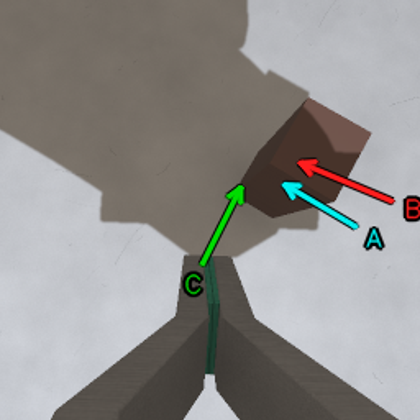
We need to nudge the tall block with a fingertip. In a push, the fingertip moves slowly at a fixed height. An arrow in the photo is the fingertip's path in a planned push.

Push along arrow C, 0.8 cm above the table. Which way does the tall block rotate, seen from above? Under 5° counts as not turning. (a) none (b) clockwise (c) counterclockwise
b
